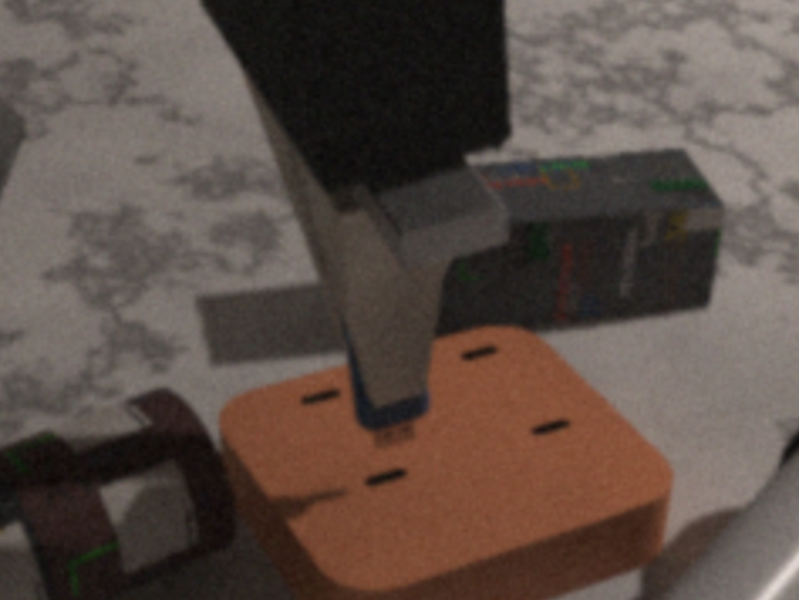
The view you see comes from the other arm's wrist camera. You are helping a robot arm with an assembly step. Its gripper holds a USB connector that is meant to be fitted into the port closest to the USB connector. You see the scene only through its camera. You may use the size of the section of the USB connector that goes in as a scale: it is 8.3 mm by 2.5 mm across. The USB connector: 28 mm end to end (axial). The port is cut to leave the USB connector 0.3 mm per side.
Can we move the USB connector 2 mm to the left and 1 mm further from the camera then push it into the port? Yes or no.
No. Swing the USB connector's upper end 4.7° to the right and 6.7° further from the camera, pivoting on its lower end. Twist it 7.1° anticlockwise, as seen from its upper end. Then make that move, and slide it straight in.
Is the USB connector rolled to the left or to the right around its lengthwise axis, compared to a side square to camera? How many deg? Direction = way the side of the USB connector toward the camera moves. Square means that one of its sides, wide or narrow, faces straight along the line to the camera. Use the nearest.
Can't tell exactly from this view: somewhere between 6.0° right and 36.0° right. A closer look or another angle would help.
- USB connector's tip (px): [395, 441]
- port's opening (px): [386, 477]
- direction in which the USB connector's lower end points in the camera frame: [0.03, 0.66, 0.75]
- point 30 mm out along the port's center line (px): [386, 345]
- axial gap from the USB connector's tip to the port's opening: 9 mm
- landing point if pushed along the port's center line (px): [395, 479]
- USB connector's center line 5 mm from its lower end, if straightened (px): [395, 419]
